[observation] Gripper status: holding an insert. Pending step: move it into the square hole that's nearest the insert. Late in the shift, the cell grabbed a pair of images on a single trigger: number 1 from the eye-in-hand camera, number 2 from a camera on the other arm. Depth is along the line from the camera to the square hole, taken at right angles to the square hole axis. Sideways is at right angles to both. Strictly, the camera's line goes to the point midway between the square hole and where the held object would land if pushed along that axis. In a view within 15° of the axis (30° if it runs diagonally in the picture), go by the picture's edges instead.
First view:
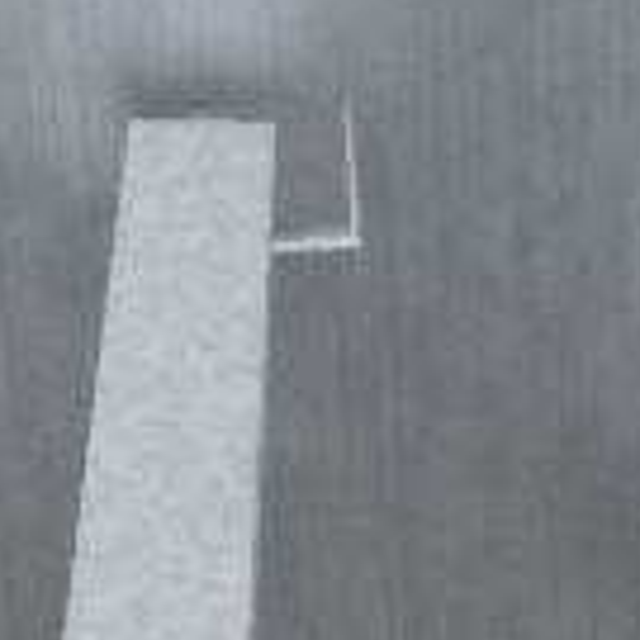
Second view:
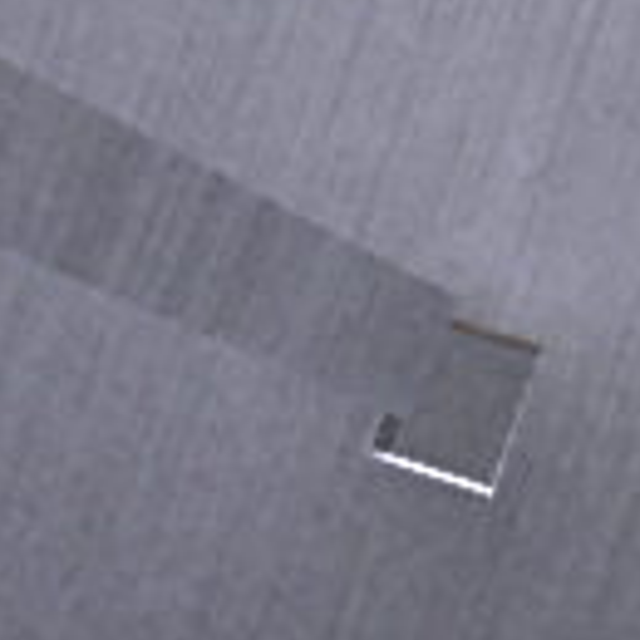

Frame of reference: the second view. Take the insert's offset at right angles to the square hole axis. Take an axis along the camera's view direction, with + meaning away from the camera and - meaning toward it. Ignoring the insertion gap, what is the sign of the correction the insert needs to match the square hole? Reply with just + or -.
-
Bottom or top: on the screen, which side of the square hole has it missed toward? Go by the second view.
top
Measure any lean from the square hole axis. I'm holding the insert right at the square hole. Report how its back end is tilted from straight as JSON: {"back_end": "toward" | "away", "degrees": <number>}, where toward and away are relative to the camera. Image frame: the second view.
{"back_end": "away", "degrees": 2}
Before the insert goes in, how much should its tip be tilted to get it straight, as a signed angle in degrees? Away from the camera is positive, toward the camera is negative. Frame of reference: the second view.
+2°
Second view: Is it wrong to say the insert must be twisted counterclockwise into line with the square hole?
No
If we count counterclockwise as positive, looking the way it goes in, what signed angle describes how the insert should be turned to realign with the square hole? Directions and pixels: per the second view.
4°
